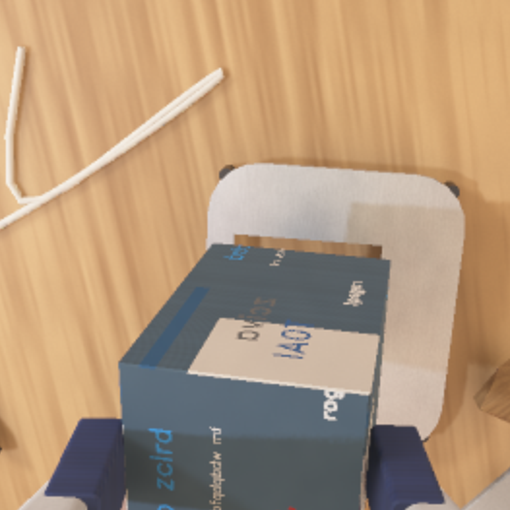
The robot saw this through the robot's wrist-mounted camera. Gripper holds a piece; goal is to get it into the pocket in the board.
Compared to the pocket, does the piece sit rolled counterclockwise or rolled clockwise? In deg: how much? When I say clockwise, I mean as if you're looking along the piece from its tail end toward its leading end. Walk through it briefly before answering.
Across its leading end, its midline runs from x=213, y=322 to x=383, y=340
Matched to the pocket, that would run from x=213, y=320 to x=383, y=341
So it's rolled about 1° counterclockwise
Final answer: Counterclockwise, 1°

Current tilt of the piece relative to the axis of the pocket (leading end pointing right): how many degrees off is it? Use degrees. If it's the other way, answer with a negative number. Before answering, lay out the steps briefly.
Leading end at x=297, y=331
50 mm back along its center line: x=262, y=424
If it were straight, that would be at x=284, y=407
The difference has a component of 18.6 px left
At about 4.24 px/mm, that's 18.6 / 4.24 = 4.4 mm
Its tail end leans asin(4.4 / 50) = 5° that way, so its leading end points right
Final answer: 5

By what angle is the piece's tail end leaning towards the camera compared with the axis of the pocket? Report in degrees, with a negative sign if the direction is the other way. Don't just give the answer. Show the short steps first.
If it were straight, the piece would be seen about 21° from end-on
It's seen about 28° from end-on
Its tail end leans 28 - 21 = 7° farther from the camera, so its leading end points closer to the camera
Final answer: -7

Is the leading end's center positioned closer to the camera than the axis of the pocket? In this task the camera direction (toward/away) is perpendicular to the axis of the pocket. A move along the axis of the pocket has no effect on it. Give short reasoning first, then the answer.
Leading end at x=297, y=331, pocket at x=303, y=310
Gap along the axis ≈ 48.9 mm
Pushed straight in, it lands at x=305, y=282
Its miss has a component of 27.6 px closer to the camera
Scale that way ≈ 2.64 px/mm
Offset = 27.6 / 2.64 = 10.5 mm
Final answer: Yes

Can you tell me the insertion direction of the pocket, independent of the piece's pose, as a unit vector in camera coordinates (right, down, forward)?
[0.06, -0.28, 0.96]
